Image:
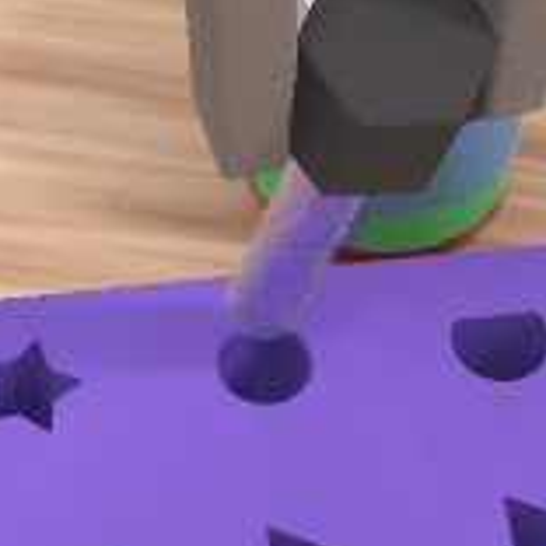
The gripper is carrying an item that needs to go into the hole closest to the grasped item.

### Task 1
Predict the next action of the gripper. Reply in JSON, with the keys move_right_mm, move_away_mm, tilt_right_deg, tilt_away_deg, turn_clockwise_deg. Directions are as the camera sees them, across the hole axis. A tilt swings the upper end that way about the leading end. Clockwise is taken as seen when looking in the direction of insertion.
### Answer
{"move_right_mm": 1.2, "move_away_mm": -2.7, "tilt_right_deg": -9, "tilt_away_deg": 10, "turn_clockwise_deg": 0}
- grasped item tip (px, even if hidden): (261, 306)
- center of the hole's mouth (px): (264, 363)
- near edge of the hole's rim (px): (260, 402)
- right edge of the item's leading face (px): (294, 311)
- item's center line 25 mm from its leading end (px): (298, 234)
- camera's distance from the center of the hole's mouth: 49.9 cm
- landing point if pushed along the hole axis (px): (257, 346)
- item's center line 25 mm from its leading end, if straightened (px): (271, 201)
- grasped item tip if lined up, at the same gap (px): (268, 323)
